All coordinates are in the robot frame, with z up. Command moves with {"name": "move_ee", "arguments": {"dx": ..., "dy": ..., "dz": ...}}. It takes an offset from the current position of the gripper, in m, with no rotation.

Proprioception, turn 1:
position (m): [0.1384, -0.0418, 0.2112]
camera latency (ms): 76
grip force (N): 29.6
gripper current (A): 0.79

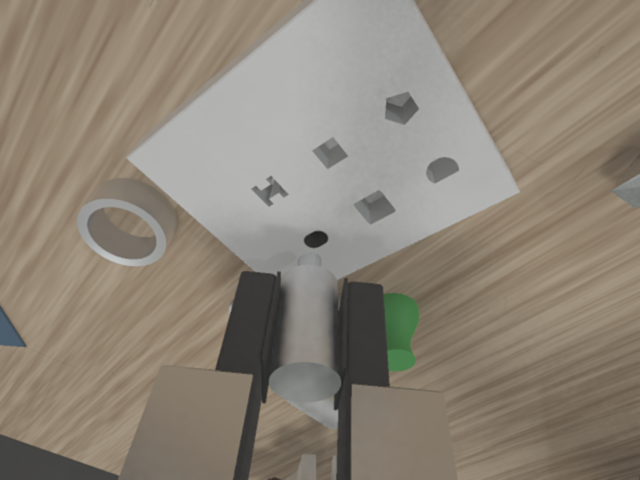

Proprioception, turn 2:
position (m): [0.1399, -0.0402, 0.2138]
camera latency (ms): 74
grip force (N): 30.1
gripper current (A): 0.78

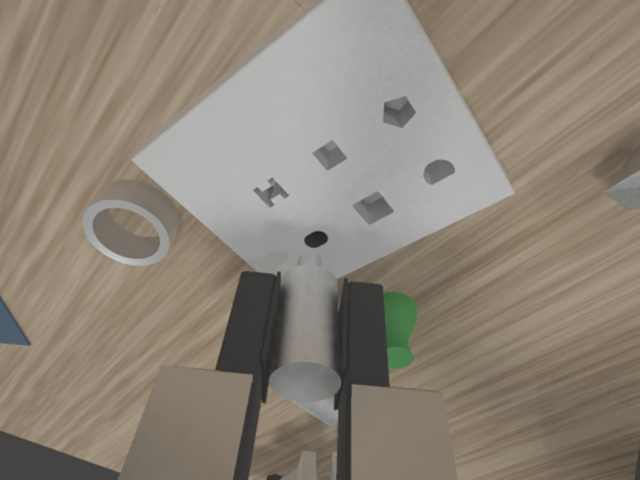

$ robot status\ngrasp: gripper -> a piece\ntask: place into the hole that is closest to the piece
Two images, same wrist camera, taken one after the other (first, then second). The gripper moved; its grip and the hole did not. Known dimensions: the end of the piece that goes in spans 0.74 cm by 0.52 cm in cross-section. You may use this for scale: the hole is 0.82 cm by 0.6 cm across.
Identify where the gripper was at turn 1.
[0.1384, -0.0418, 0.2112]
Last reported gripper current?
0.78 A
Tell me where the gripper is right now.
[0.1399, -0.0402, 0.2138]
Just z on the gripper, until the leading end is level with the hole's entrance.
{"name": "move_ee", "arguments": {"dx": 0.0000, "dy": 0.0000, "dz": -0.0115}}
